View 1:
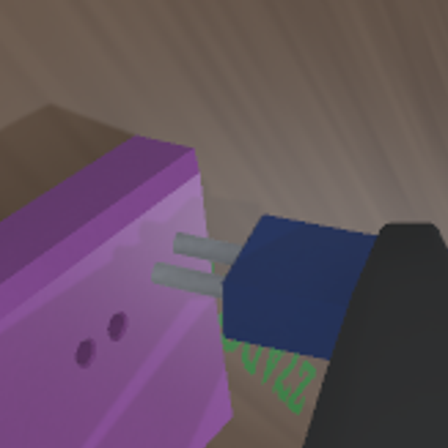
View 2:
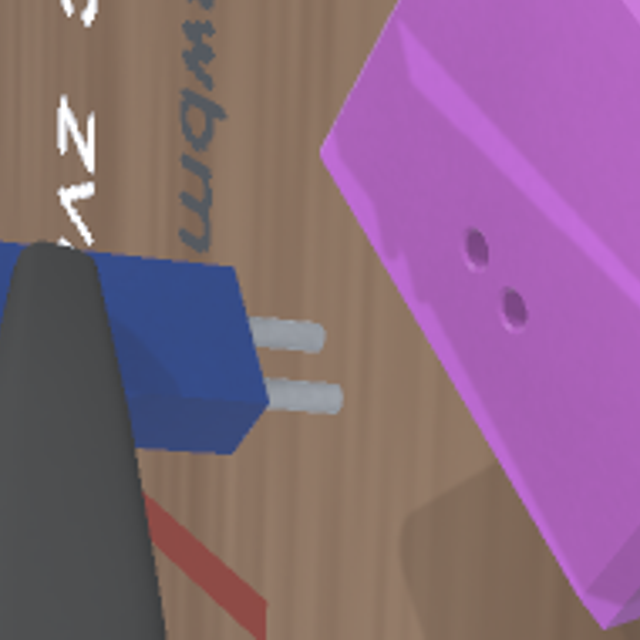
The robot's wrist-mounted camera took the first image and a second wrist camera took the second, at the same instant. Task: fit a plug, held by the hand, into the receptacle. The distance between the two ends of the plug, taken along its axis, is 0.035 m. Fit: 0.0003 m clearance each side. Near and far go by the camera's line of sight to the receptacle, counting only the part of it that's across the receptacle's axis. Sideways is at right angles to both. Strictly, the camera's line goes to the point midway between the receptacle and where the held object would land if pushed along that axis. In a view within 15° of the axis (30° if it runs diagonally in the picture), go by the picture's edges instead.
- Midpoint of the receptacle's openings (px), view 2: (492, 279)
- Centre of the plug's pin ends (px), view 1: (166, 257)
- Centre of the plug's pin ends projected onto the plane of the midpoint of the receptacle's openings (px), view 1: (97, 236)
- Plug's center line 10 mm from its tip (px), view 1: (272, 279)
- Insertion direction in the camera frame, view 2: [0.87, -0.07, 0.48]
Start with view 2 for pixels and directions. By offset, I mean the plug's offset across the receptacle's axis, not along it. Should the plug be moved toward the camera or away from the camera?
toward the camera
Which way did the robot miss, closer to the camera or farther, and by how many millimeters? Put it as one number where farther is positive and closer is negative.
+10.5 mm
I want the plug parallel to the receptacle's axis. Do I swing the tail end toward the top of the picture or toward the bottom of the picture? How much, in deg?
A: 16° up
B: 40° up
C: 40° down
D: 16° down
D
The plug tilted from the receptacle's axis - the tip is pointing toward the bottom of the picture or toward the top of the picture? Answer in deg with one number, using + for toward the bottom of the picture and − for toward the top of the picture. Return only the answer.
+16
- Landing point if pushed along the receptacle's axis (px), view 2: (420, 345)
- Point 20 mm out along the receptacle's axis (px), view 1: (276, 399)
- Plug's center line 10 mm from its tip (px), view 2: (199, 356)
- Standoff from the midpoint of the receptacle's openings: 8.2 mm
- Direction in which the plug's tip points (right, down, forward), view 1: [-0.98, -0.16, 0.11]
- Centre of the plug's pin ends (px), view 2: (326, 367)
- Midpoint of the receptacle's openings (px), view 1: (102, 339)
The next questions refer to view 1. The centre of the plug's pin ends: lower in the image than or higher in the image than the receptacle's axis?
Higher
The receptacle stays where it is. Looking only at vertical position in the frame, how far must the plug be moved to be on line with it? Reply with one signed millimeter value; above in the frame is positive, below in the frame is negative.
-9.4 mm
